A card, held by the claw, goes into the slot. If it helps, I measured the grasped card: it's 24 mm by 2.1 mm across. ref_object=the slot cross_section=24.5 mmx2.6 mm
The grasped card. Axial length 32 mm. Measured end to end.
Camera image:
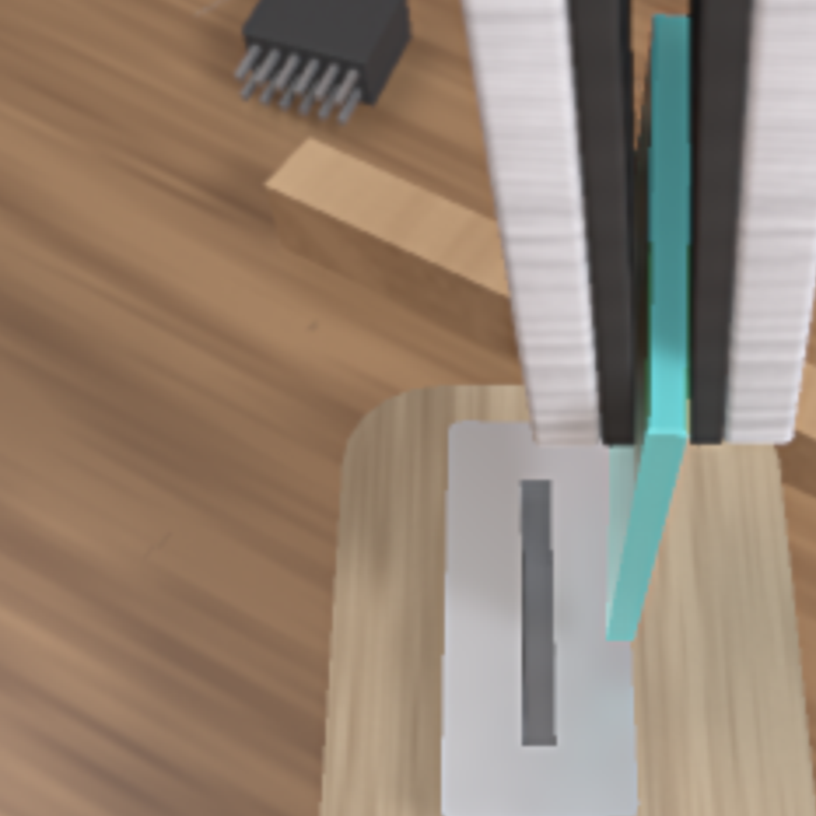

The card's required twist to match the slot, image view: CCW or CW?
CCW

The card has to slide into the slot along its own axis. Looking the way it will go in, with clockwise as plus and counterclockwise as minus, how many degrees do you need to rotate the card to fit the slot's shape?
-3°

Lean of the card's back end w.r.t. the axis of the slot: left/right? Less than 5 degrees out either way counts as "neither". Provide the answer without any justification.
neither

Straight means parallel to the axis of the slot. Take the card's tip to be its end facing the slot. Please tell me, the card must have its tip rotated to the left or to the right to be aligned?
To the right.

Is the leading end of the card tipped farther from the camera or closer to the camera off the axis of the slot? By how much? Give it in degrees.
Farther, 11 degrees

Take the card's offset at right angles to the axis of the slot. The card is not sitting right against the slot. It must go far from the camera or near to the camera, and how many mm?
Near to the camera, by 7 mm.
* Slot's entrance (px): (537, 605)
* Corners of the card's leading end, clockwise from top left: (612, 351), (638, 353), (633, 642), (605, 640)
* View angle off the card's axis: 26 degrees
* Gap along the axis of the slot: 6 mm
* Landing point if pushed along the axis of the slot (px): (619, 537)
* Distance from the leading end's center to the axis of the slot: 9 mm
